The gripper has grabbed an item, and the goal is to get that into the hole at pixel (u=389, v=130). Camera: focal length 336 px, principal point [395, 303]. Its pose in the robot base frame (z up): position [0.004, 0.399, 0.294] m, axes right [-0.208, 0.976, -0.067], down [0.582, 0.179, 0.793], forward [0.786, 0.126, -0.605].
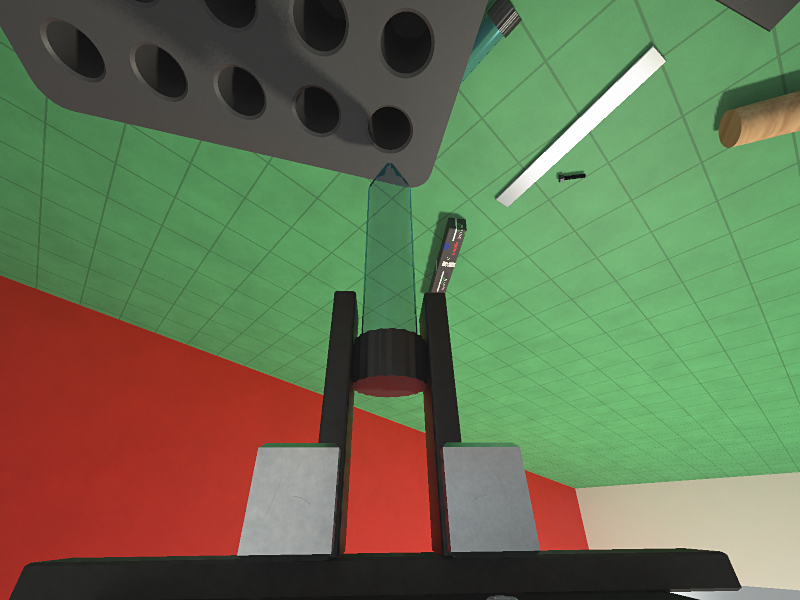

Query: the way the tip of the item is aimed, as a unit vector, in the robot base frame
[-0.10, -0.10, -0.99]
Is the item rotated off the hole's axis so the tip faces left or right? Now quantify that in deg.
5 degrees left
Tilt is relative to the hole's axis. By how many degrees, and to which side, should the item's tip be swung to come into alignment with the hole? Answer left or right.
5 degrees, right
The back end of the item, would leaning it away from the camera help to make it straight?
No
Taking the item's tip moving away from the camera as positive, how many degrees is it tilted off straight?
-6°
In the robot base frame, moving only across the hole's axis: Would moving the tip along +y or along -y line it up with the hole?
-y
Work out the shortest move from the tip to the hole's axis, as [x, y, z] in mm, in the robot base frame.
[-9.3, -2.8, 0.0]
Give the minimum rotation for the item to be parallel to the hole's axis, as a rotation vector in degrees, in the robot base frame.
[6, -6, 0]
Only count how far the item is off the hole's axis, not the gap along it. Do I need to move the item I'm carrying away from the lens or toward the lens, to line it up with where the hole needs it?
I need to move it toward the lens.
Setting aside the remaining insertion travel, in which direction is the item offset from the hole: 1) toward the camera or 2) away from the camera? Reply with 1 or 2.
2
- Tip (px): [389, 167]
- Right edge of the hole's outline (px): [409, 134]
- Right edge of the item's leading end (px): [394, 167]
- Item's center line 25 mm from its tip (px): [389, 213]
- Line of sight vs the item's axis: 38 degrees
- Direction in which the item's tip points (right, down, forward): [-0.01, -0.86, 0.50]
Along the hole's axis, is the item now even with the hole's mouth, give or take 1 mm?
No
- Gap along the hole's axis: 9 mm
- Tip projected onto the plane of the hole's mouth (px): [391, 154]
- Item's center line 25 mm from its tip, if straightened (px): [384, 206]
